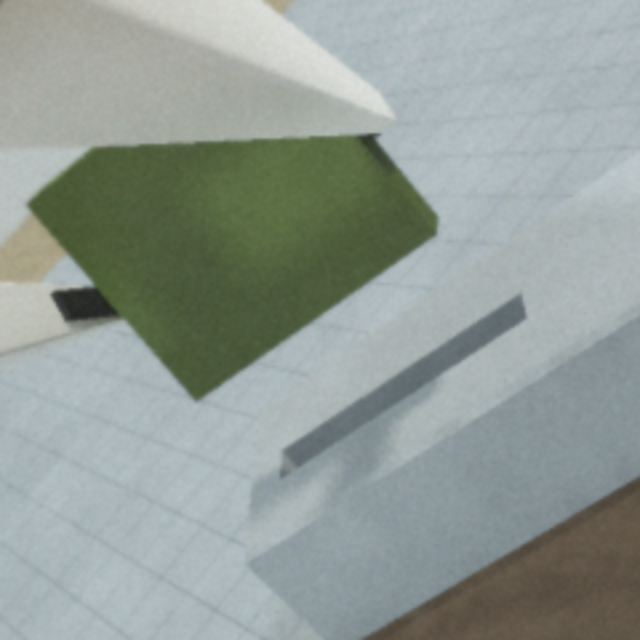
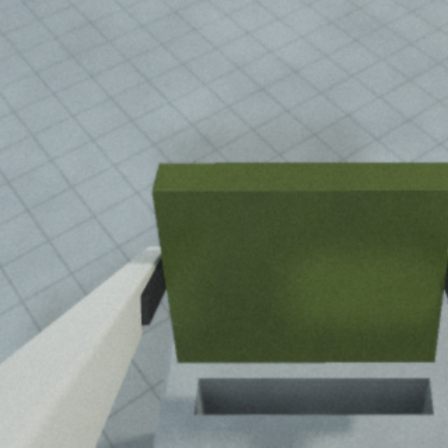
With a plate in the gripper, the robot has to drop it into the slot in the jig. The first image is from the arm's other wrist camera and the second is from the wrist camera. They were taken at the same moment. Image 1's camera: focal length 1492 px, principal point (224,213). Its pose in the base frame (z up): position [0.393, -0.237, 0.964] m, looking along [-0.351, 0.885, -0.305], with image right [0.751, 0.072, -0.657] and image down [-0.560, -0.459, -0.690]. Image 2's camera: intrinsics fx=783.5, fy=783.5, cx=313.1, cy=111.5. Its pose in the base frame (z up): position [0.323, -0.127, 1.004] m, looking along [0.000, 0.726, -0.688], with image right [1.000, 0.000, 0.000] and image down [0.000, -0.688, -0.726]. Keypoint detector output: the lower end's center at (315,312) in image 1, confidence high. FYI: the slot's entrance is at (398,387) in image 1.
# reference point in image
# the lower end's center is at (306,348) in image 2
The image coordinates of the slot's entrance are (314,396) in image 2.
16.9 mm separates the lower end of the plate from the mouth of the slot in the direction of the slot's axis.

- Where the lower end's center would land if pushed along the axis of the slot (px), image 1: (390,391)
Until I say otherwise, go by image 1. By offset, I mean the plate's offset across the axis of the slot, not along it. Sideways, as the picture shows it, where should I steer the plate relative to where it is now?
Further right
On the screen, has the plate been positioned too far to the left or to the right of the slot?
It has been positioned too far to the left.
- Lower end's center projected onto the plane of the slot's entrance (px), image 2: (306,395)
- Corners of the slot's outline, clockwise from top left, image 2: (198,378), (429,378), (434,414), (193,414)
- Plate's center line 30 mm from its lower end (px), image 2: (304,215)
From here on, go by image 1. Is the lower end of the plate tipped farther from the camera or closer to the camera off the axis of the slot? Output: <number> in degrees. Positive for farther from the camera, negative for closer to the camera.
-9
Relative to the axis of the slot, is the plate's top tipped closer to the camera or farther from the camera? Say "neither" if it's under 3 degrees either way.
Farther
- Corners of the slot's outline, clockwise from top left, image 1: (281,449), (521,291), (527,318), (280,479)
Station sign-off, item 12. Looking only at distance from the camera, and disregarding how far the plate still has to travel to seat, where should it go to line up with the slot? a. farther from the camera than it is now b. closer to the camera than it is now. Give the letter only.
b
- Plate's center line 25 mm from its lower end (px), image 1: (201,177)
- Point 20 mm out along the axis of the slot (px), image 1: (308,293)
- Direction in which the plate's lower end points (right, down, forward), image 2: [0.00, 0.83, 0.55]
